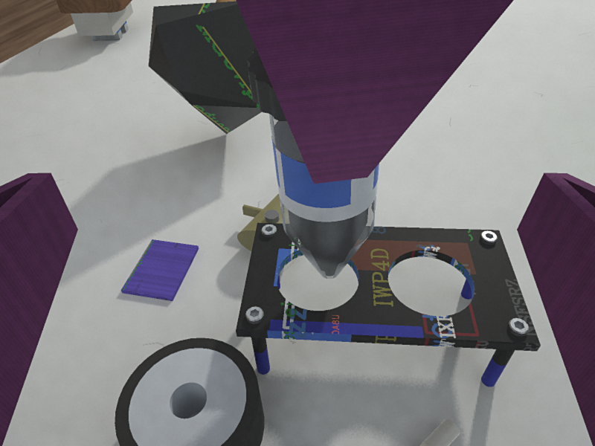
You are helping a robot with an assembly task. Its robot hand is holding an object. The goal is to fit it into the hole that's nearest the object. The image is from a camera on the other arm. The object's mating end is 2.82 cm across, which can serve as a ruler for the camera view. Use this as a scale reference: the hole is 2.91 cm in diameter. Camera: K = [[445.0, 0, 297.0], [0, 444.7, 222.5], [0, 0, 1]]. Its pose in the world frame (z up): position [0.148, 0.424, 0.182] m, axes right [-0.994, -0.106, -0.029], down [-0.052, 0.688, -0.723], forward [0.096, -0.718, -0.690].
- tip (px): (329, 270)
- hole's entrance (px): (317, 276)
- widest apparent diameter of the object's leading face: 20 px
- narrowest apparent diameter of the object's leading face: 16 px
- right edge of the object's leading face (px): (339, 270)
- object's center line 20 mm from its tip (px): (328, 230)
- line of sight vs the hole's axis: 39°
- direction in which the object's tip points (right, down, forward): [0.07, 0.71, 0.70]
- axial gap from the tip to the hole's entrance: 2.8 mm
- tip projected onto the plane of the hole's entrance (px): (329, 276)
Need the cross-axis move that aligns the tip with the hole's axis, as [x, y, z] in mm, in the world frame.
[4.1, 0.5, 0.0]
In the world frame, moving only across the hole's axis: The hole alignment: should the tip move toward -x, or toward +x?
+x
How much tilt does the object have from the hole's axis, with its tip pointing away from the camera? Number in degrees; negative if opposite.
1
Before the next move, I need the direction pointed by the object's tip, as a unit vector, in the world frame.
[-0.04, -0.02, -1.00]
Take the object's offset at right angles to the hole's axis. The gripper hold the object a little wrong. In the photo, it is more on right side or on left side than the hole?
Right side
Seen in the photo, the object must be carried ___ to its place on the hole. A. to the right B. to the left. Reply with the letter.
B
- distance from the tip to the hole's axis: 4.2 mm
